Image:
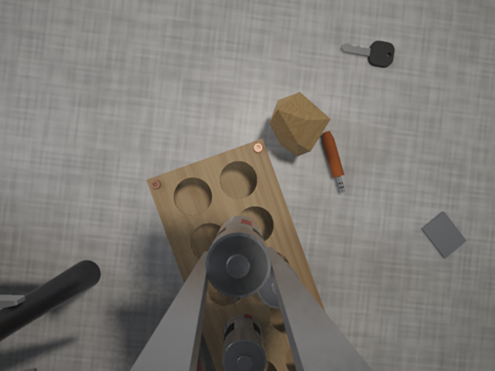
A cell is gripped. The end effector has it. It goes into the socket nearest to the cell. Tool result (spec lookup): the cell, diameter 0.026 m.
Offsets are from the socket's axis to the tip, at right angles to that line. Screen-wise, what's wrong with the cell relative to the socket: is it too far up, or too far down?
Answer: It's too far down on the screen.
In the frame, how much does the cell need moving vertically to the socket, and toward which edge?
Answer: 3.5 mm, toward the top edge
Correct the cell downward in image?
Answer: No
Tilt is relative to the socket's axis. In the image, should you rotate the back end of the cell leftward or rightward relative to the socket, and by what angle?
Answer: Rightward, 2°
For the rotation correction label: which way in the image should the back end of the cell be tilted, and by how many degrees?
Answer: Right, 2°
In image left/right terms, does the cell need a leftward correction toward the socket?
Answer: No
